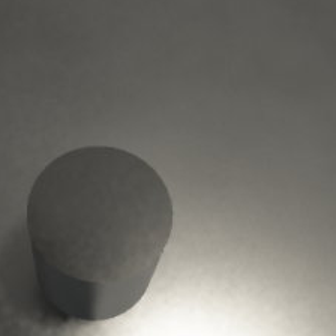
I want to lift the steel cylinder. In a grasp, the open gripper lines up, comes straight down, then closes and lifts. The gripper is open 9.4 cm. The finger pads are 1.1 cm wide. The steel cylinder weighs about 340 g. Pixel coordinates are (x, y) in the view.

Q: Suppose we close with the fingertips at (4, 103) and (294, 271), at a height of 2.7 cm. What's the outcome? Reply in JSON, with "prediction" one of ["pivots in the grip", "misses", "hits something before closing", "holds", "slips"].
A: {"prediction": "slips"}
